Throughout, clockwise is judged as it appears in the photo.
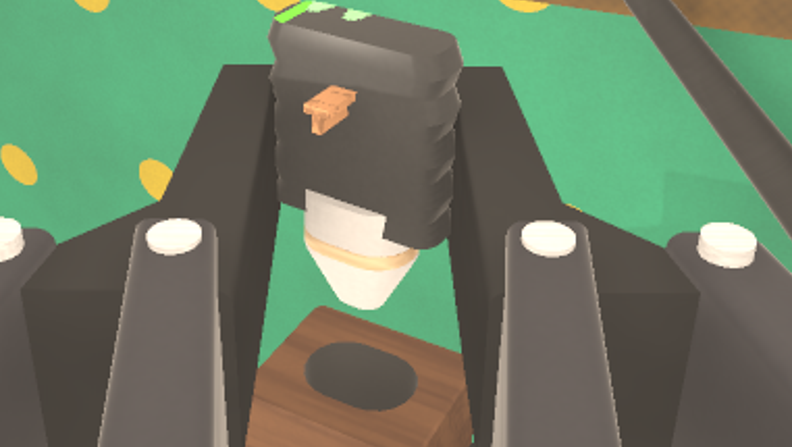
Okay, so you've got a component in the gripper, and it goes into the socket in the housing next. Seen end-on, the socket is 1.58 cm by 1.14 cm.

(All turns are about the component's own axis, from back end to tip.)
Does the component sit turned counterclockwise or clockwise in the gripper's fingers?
Clockwise
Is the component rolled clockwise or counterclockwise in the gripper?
Clockwise
